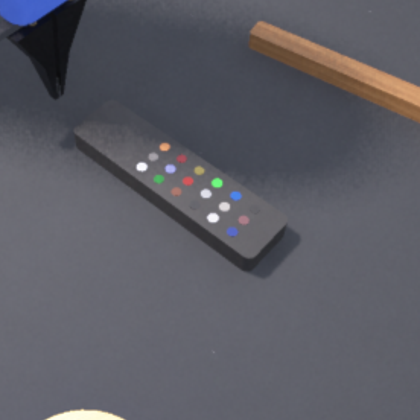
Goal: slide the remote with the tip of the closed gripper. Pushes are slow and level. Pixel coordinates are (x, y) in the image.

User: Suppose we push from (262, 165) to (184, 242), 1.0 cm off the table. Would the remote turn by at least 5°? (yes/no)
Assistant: yes
